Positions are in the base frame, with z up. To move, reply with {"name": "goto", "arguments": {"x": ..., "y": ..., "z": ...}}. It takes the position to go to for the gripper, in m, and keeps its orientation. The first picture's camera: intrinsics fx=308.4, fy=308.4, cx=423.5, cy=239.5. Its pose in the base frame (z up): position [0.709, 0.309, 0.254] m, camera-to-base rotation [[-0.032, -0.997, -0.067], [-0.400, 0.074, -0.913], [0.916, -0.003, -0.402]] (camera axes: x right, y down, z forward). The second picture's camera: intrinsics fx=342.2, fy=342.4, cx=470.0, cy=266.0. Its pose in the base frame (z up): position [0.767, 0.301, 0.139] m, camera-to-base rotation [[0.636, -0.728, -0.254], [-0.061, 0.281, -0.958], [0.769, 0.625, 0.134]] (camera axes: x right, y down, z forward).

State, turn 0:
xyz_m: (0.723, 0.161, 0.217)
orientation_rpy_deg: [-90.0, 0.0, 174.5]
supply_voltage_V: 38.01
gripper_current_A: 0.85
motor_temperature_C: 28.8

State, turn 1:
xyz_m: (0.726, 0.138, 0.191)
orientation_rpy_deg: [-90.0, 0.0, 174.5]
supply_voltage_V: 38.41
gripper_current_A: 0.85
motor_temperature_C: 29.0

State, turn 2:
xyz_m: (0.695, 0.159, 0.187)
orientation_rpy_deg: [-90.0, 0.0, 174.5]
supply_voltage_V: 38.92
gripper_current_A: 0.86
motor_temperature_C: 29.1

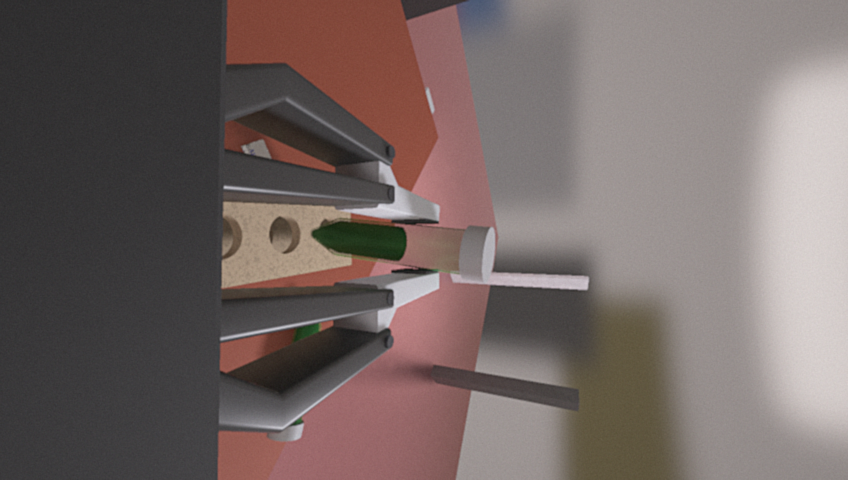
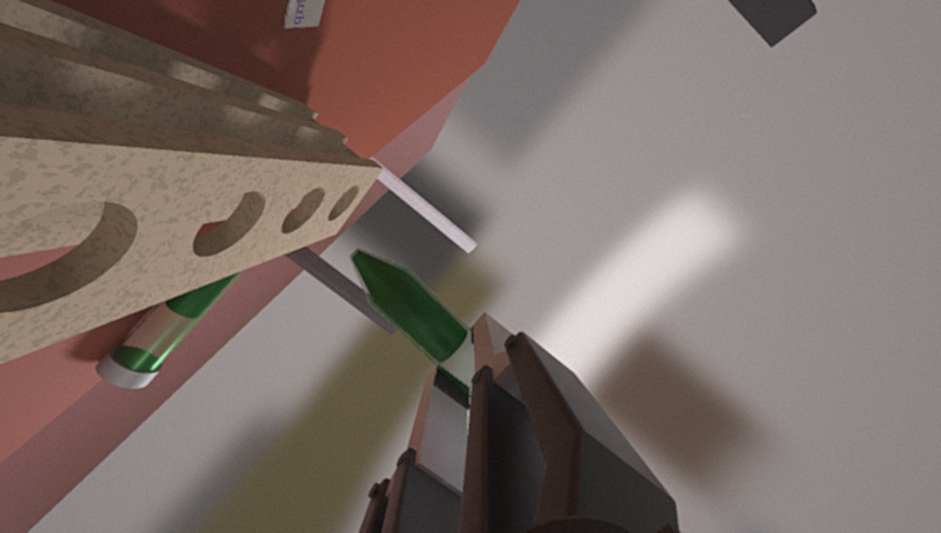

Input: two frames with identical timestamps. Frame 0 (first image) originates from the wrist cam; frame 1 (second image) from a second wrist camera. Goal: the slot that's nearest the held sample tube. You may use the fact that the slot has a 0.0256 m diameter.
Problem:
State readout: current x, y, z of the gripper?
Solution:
(0.695, 0.159, 0.187)
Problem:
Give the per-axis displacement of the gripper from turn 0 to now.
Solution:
(-0.028, -0.002, -0.030)
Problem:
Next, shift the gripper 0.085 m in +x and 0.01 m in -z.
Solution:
{"name": "goto", "arguments": {"x": 0.780, "y": 0.159, "z": 0.177}}
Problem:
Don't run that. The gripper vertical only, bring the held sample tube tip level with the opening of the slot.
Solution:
{"name": "goto", "arguments": {"x": 0.695, "y": 0.159, "z": 0.160}}
